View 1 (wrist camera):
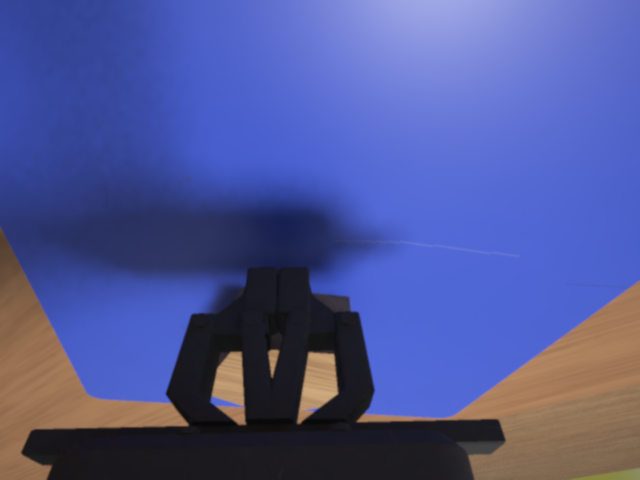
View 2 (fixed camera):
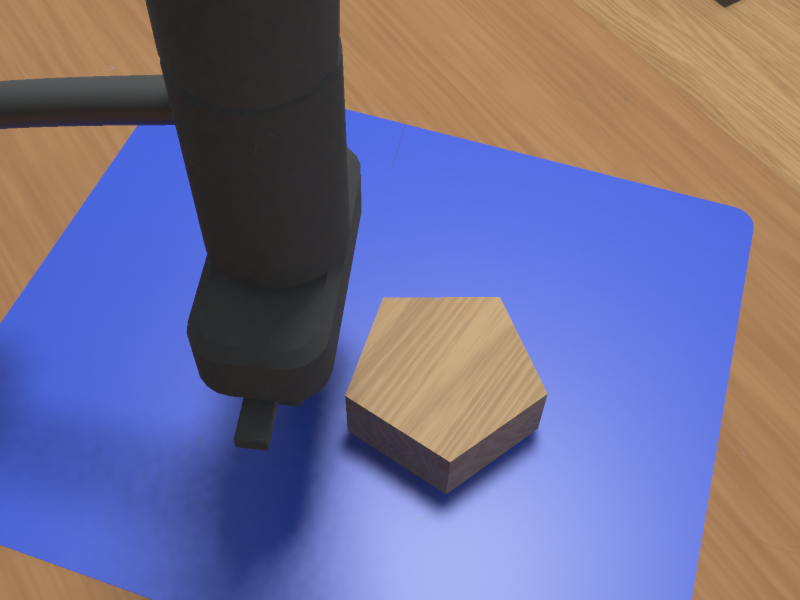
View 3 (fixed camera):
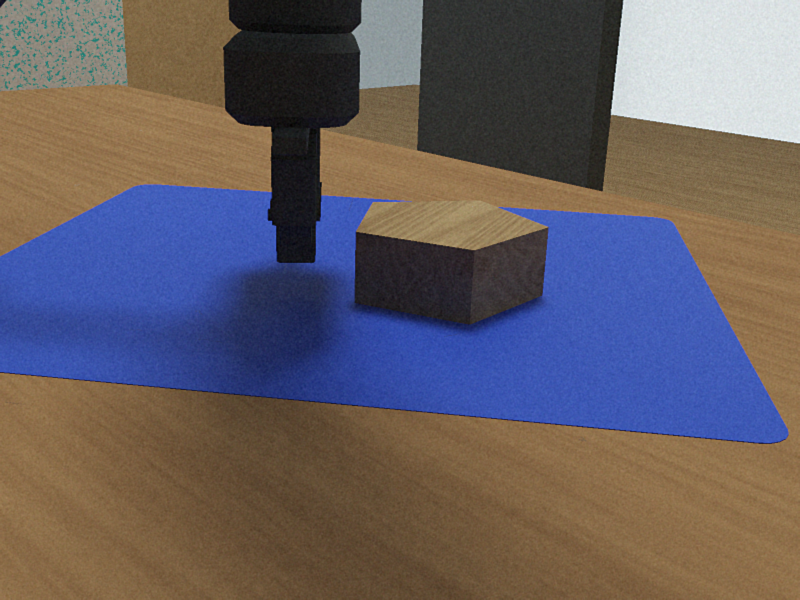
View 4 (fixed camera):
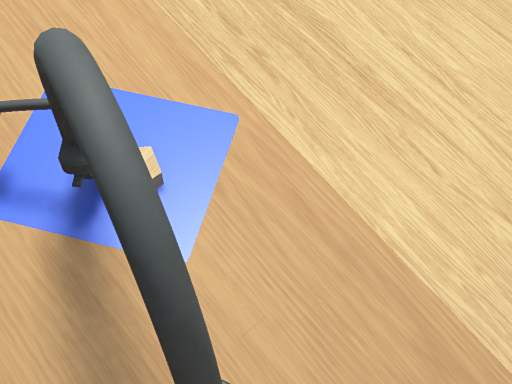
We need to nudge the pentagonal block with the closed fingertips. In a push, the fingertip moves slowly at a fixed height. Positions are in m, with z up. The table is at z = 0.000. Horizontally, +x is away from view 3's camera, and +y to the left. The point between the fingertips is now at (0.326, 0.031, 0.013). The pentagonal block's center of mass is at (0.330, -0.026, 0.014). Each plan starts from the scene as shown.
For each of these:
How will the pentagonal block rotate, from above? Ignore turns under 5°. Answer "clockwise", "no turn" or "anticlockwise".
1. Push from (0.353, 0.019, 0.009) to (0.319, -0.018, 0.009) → anticlockwise
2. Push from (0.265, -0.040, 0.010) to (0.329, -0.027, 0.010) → no turn
